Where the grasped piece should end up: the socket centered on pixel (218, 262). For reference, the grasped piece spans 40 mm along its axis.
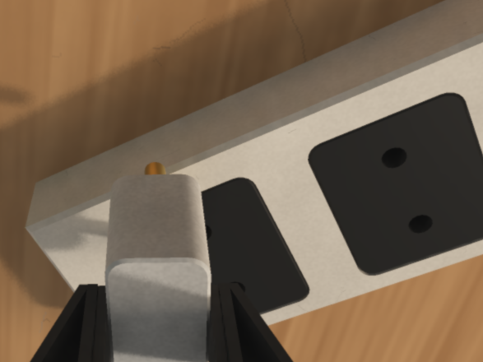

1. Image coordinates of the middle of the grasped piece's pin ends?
[155, 206]
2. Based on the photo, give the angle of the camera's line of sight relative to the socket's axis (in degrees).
41
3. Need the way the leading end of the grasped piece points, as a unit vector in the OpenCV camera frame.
[0.06, -0.53, 0.85]
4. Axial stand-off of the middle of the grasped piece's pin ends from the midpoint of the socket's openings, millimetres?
1 mm
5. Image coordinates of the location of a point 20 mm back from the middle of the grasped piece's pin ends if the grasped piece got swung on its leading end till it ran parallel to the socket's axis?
[157, 267]
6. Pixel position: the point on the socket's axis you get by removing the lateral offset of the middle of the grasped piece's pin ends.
[218, 265]
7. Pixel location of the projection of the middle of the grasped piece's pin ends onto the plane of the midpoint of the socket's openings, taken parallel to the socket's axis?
[155, 203]
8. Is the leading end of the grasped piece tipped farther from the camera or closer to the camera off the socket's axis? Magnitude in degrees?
0 degrees
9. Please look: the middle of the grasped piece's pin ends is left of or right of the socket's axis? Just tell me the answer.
Left
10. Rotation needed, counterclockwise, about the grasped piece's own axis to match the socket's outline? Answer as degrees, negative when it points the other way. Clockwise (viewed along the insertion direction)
26
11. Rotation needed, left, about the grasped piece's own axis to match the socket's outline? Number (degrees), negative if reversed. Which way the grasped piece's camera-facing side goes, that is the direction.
26
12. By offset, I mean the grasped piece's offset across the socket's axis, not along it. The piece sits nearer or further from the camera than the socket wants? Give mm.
Nearer, 18 mm.
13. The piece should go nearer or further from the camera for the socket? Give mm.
Further, 18 mm.
